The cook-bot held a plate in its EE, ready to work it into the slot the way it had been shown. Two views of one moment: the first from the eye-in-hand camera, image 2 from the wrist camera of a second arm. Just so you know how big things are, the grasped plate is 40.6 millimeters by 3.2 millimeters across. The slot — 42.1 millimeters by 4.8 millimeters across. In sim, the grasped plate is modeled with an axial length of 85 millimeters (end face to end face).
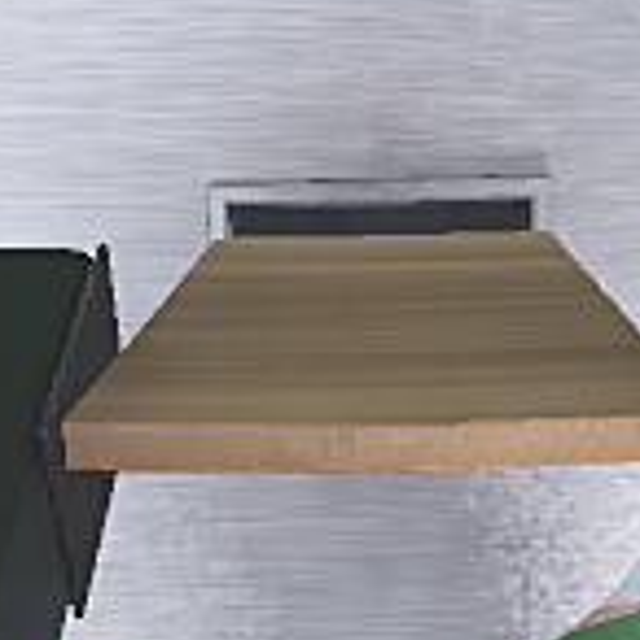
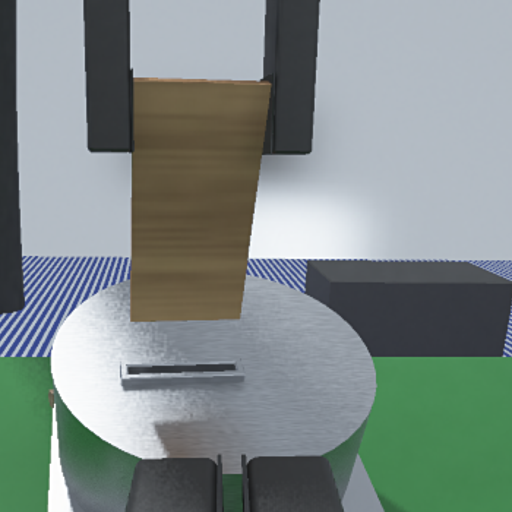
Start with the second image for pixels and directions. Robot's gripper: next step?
It's lined up and straight, so slide it straight in.
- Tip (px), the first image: (382, 248)
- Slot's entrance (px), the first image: (381, 219)
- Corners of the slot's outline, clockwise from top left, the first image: (227, 205), (533, 198), (533, 232), (228, 239)
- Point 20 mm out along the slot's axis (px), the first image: (381, 240)
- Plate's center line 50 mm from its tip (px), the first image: (384, 333)
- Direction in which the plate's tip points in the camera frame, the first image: [0.06, 0.03, 1.00]
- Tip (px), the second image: (185, 318)
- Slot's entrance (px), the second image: (182, 367)
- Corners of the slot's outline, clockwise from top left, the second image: (127, 365), (234, 362), (236, 369), (128, 373)
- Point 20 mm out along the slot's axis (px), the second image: (185, 325)
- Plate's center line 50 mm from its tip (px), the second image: (194, 192)
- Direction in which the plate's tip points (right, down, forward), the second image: [-0.06, 0.80, 0.60]
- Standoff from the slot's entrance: 23 mm
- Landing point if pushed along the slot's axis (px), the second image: (182, 366)
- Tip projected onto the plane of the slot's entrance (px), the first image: (382, 223)
